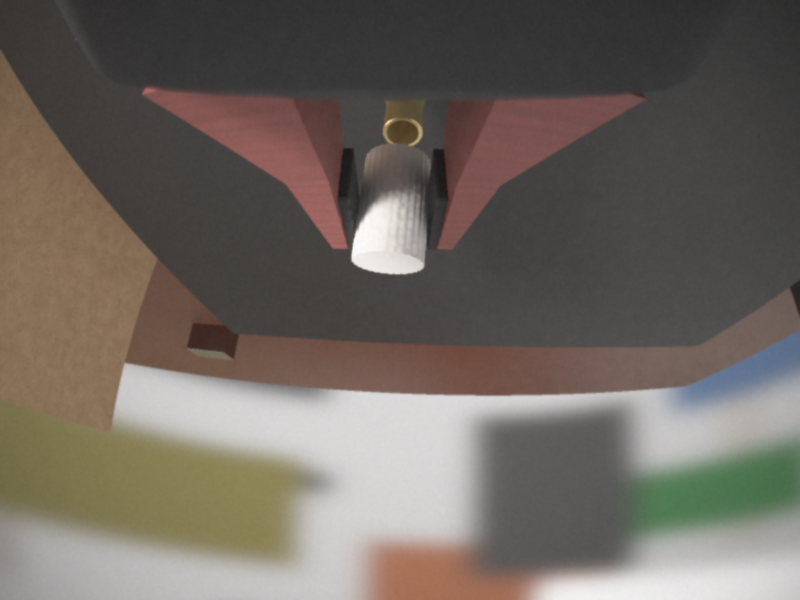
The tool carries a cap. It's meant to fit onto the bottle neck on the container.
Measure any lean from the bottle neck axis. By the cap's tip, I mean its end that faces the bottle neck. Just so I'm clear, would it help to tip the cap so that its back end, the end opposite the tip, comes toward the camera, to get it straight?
Yes

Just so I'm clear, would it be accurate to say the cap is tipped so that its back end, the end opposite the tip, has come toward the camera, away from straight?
No

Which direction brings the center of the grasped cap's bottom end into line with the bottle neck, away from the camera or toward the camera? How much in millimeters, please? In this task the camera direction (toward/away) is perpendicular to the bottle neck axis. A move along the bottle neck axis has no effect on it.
Toward, 0.4 mm

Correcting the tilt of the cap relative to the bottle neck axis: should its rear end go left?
No

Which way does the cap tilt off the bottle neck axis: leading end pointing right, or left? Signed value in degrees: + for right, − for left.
2
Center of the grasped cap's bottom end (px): (398, 162)
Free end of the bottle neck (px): (402, 133)
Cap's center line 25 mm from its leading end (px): (389, 246)
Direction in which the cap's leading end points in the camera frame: [0.08, -0.97, 0.21]
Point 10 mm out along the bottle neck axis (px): (401, 154)
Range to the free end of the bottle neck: 11.1 cm
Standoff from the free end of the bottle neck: 12.7 mm
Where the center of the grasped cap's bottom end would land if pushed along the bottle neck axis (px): (400, 134)
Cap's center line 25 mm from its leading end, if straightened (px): (393, 234)
